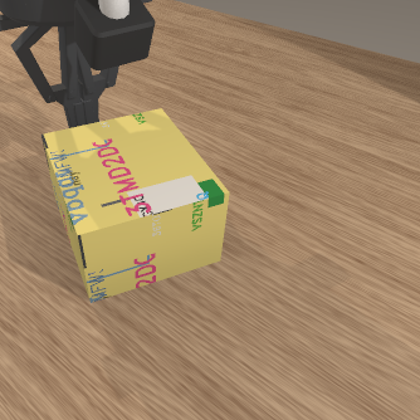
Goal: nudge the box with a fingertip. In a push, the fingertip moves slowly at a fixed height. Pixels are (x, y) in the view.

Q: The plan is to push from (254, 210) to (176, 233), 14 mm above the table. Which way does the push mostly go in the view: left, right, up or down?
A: left

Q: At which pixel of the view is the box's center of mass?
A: (129, 196)

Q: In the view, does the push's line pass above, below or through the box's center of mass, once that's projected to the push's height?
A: Below it

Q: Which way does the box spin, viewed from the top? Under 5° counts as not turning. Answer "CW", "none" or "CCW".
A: CW
